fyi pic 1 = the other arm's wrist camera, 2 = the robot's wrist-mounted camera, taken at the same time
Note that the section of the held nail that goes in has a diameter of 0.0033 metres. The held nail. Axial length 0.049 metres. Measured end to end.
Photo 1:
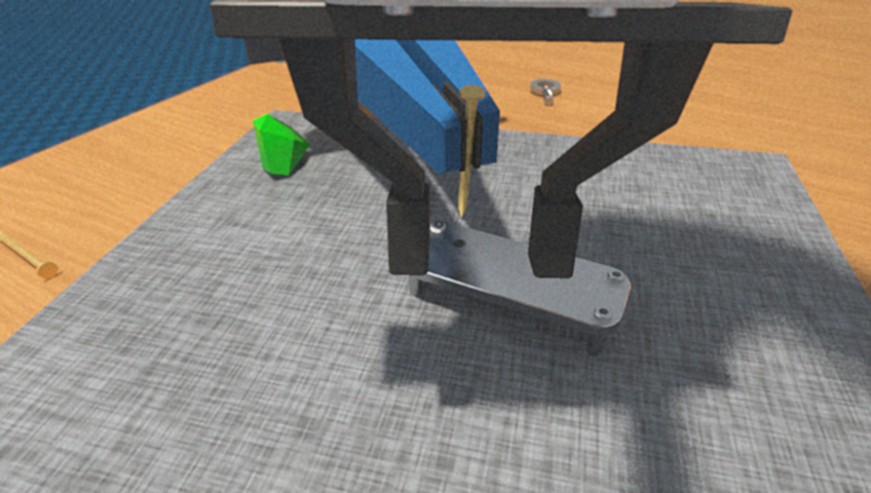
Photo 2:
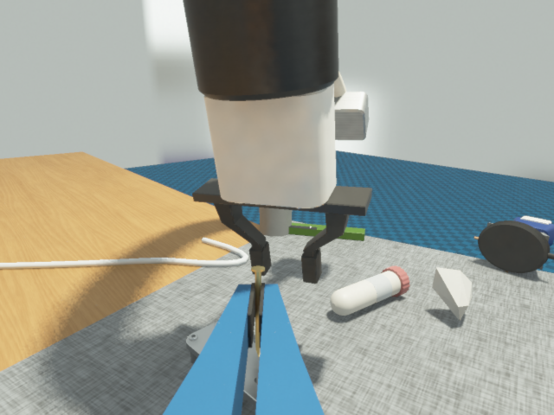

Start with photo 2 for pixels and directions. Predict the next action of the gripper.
Tilt the held nail's top 8 degrees to the near side, pivoting on its tip. Shift the held nail 2 mm to the near side. Then push it straight in.
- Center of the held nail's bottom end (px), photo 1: (461, 216)
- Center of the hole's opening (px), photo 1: (459, 243)
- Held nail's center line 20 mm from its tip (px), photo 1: (465, 171)
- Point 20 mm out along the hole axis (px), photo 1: (460, 198)
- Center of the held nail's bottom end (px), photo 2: (258, 357)
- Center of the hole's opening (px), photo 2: (258, 380)
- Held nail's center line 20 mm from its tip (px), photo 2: (258, 321)
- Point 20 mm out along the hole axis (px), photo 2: (258, 348)
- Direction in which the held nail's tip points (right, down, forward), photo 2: [0.00, 0.99, 0.15]
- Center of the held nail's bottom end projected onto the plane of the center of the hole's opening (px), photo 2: (259, 378)
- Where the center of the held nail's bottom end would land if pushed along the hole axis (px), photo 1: (461, 245)
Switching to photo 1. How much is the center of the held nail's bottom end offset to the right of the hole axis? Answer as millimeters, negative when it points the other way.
1
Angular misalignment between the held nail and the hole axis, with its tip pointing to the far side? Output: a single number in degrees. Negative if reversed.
7
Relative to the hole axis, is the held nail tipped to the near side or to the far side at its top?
Near side
